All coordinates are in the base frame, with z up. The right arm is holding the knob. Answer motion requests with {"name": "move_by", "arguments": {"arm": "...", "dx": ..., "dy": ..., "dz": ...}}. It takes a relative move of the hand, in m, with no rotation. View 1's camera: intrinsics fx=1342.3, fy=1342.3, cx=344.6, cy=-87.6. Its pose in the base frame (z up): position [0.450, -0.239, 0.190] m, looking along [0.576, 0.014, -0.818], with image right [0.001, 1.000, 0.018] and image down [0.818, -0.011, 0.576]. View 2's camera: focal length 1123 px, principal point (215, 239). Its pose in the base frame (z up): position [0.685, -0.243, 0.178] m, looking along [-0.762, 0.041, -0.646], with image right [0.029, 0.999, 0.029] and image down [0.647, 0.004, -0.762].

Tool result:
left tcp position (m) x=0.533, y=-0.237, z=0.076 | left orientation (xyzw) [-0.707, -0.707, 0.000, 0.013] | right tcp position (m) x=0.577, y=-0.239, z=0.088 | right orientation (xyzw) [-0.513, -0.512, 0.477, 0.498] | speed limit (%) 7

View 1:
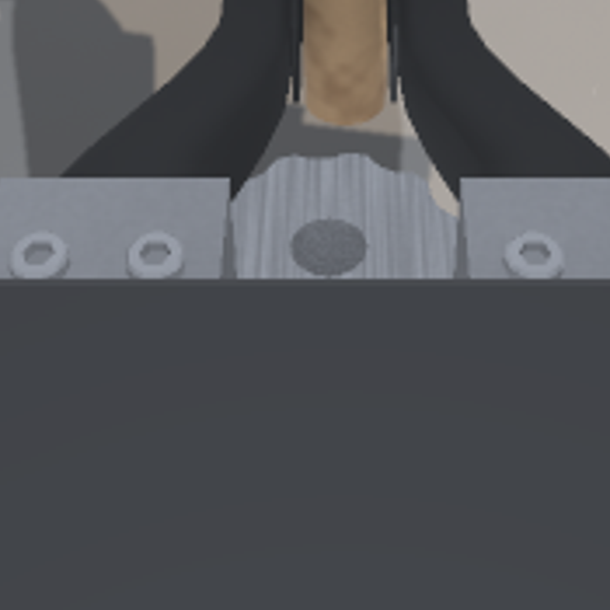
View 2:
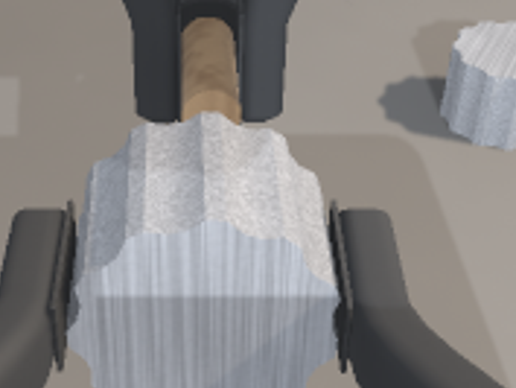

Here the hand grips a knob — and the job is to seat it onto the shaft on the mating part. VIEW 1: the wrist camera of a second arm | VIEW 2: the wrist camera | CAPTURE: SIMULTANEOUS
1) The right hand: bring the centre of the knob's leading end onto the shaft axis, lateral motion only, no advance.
{"name": "move_by", "arguments": {"arm": "right", "dx": 0.000, "dy": 0.002, "dz": 0.001}}
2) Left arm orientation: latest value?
[-0.707, -0.707, 0.000, 0.013]
